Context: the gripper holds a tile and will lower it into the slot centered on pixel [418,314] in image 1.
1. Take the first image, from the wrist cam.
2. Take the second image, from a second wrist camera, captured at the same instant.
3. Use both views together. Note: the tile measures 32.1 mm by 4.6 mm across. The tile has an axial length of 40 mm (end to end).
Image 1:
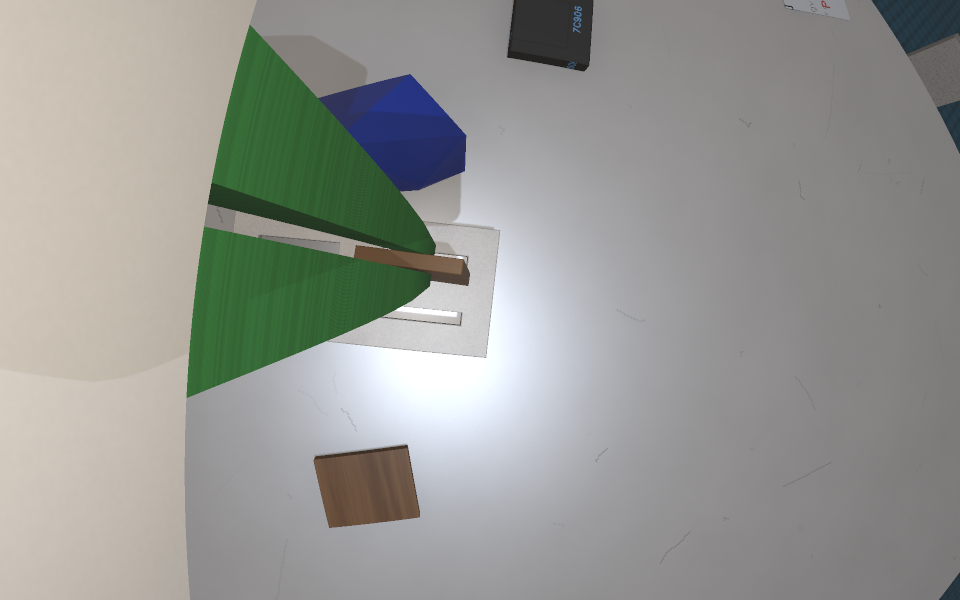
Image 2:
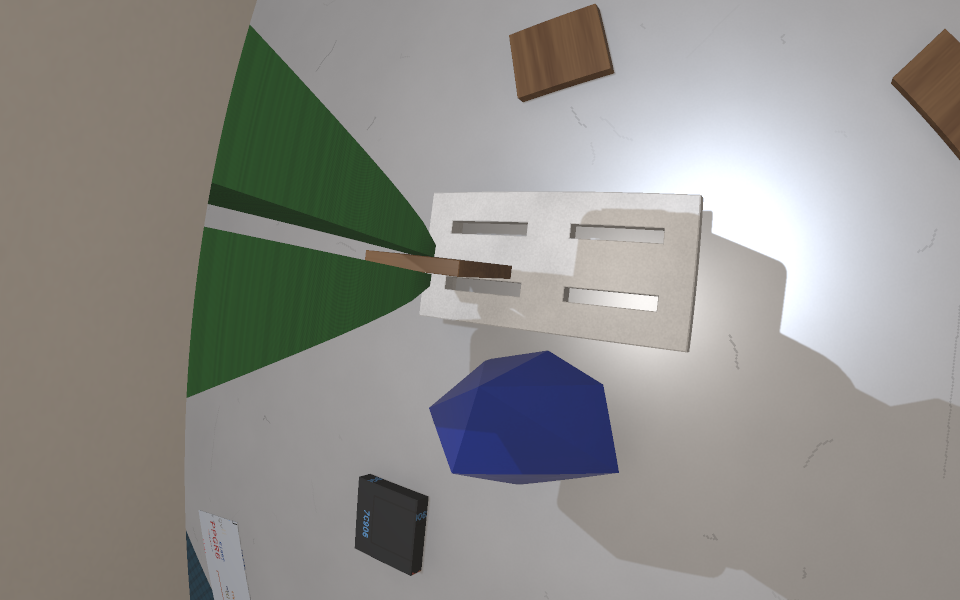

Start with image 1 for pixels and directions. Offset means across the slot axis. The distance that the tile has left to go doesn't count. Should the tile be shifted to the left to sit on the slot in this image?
Yes
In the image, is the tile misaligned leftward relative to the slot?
No
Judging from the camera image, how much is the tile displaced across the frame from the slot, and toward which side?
2.5 mm toward the right
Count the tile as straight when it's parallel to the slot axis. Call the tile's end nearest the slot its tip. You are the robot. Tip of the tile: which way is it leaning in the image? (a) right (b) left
a
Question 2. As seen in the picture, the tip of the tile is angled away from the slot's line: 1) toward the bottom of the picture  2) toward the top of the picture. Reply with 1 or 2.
1
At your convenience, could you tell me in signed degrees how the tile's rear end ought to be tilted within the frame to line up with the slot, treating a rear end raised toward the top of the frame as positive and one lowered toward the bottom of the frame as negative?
-5°
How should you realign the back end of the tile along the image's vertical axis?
Tilt it down
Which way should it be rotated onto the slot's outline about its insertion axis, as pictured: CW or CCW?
CCW
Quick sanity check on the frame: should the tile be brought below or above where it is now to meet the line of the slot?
Below
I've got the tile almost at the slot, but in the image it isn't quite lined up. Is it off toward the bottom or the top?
top
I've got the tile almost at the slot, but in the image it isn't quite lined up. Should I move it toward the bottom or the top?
bottom
